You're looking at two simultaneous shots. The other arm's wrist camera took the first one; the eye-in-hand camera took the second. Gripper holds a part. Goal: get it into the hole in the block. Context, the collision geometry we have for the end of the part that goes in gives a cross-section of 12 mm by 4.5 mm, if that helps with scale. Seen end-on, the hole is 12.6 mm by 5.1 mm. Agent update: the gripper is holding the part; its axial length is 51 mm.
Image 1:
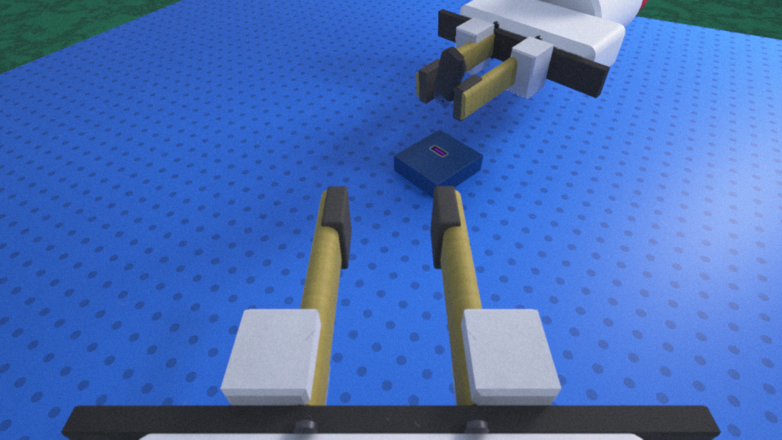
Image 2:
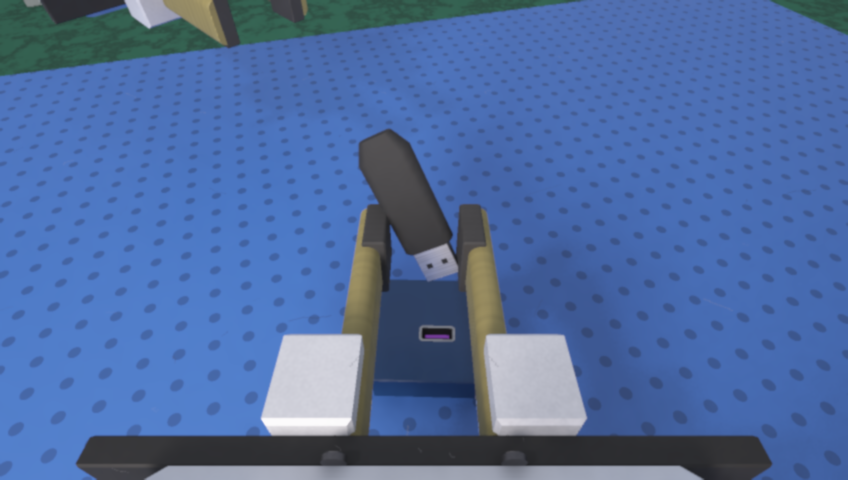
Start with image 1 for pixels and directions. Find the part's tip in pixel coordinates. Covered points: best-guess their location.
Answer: (441, 100)
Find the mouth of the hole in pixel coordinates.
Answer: (438, 151)
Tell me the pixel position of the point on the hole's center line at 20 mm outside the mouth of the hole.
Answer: (440, 127)
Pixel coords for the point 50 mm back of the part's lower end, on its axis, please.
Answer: (455, 54)
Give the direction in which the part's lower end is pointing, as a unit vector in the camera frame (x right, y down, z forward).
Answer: [-0.04, 0.21, 0.98]
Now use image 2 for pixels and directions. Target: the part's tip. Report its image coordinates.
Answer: (444, 273)
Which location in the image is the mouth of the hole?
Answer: (437, 333)
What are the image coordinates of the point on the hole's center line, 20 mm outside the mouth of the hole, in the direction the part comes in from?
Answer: (438, 306)
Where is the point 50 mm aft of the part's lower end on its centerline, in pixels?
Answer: (375, 139)
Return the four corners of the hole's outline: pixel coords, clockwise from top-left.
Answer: (421, 327), (452, 328), (452, 339), (421, 338)
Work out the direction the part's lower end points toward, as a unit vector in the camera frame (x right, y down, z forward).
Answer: [0.41, 0.80, 0.43]
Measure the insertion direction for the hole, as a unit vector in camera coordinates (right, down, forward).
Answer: [0.00, 0.67, 0.75]
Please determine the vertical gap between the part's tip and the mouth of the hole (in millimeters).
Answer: 40.3 mm
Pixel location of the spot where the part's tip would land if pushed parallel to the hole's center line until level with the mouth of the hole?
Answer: (441, 333)
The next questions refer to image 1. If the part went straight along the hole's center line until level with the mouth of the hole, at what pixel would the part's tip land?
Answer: (437, 150)
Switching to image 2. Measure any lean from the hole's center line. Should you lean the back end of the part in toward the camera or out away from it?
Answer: toward
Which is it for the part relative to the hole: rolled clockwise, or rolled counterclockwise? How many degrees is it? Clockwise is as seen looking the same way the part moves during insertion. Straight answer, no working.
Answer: Counterclockwise, 2 degrees
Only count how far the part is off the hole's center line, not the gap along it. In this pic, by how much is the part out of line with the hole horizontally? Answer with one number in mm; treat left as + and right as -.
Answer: -1.6 mm
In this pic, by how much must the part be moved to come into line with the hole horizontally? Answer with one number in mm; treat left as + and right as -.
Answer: +1.6 mm
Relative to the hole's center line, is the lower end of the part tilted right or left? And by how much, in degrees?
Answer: Right, 26 degrees
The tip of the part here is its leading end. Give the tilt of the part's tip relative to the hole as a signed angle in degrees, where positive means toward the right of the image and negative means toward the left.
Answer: +26°
